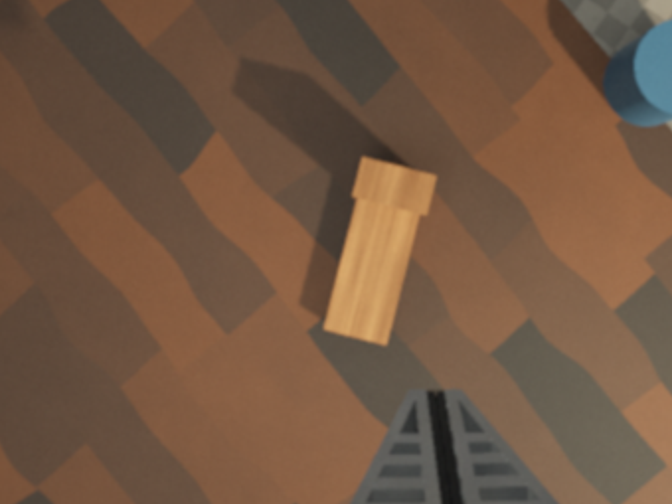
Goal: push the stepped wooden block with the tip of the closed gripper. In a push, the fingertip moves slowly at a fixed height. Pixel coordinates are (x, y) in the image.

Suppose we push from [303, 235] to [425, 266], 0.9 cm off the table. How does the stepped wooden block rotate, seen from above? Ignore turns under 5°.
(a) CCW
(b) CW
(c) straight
a
